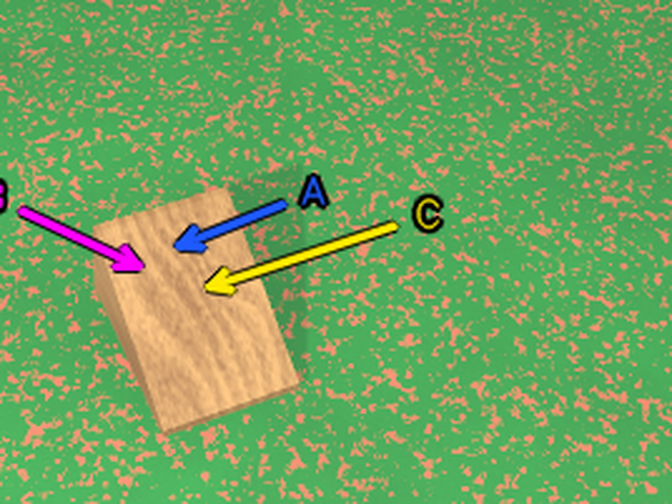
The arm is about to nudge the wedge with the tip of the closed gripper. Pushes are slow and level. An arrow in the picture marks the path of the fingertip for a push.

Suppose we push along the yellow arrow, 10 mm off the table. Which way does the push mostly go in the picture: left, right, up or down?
left

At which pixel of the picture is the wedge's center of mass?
(184, 297)

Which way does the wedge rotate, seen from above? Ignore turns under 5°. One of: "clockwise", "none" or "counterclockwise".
none
